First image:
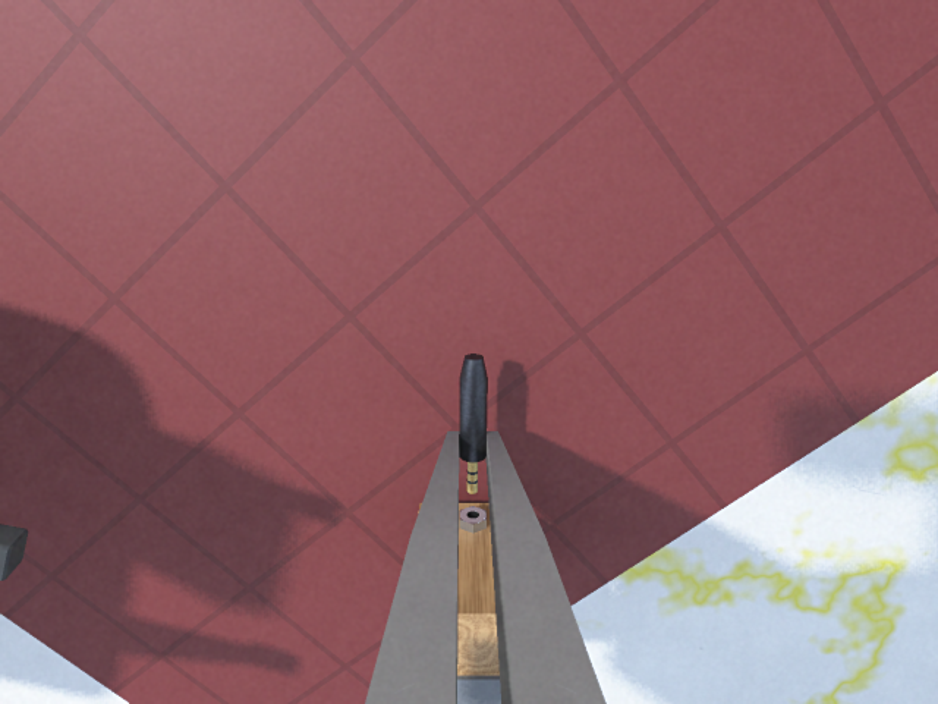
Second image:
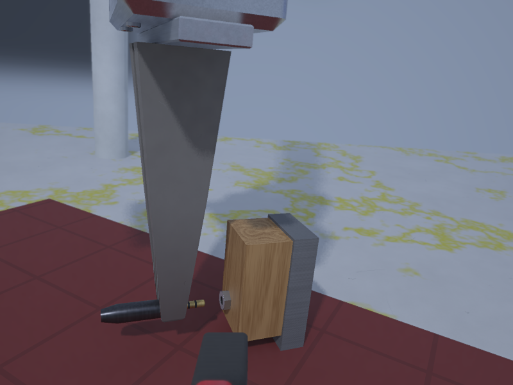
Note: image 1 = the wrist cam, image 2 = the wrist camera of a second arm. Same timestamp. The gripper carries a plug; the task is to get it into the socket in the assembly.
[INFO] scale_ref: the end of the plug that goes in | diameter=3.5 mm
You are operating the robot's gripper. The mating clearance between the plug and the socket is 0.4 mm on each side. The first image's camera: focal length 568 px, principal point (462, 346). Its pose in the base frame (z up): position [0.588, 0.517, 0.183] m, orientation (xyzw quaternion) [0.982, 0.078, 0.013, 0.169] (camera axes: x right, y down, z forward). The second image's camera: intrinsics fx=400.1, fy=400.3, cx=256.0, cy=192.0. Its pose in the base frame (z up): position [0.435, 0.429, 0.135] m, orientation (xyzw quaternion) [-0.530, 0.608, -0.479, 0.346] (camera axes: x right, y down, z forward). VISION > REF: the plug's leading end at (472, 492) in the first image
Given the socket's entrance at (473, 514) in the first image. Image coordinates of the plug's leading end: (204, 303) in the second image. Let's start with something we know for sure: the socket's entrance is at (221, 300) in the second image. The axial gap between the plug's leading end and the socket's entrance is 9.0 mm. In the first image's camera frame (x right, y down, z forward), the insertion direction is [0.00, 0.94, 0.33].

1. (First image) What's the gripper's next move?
It's lined up and straight, so push it straight in.
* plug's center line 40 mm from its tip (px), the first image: (473, 381)
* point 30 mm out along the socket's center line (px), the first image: (473, 436)
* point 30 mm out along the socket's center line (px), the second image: (161, 308)
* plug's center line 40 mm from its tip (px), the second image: (120, 313)
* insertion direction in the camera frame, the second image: [0.93, -0.03, 0.36]
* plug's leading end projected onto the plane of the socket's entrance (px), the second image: (221, 300)
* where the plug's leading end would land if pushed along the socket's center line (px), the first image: (472, 514)
